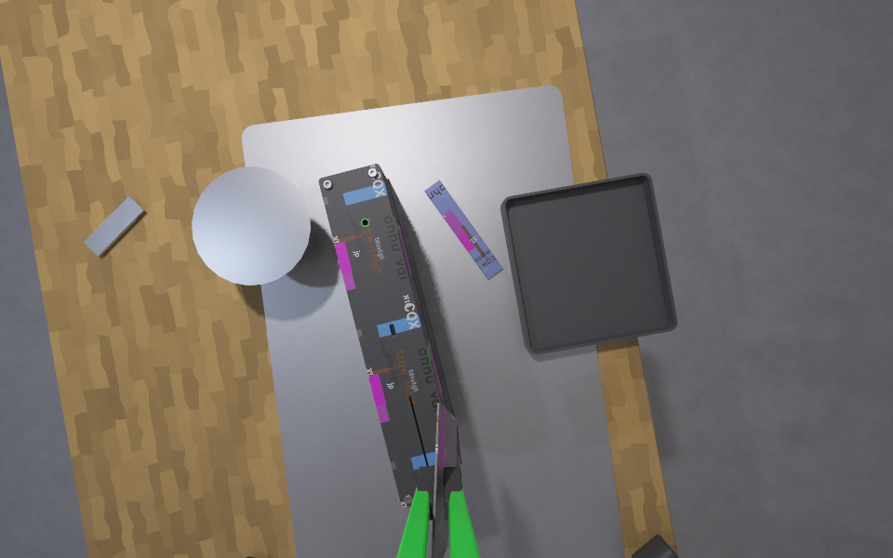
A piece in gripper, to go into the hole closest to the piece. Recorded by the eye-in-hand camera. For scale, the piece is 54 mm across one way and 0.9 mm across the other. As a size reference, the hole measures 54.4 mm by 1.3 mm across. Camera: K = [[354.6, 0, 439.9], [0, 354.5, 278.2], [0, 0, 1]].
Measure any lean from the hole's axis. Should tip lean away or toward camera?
toward
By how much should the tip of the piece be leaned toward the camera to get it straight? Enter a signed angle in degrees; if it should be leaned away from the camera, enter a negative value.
25.1°
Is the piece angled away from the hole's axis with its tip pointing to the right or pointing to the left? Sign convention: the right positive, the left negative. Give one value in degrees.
+7.3
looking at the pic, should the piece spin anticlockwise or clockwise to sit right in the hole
anticlockwise
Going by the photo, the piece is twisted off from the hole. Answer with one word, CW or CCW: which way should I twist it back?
CCW
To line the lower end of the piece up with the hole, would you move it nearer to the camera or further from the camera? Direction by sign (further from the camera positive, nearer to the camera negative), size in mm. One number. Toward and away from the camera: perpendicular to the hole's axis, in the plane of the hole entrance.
-7.8
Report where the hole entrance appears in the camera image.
[420, 438]
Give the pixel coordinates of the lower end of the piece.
[455, 470]
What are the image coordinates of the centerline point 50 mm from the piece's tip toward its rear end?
[446, 476]
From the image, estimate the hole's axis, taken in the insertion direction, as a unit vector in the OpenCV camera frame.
[0.00, 0.00, 1.00]
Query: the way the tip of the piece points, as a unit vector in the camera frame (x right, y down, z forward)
[0.12, 0.43, 0.90]
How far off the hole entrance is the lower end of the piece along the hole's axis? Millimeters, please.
21.2 mm
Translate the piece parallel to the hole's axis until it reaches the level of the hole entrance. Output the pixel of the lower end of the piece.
[454, 451]
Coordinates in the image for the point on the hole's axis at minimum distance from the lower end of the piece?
[418, 455]
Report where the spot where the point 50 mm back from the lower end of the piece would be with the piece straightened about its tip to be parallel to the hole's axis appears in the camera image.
[460, 533]
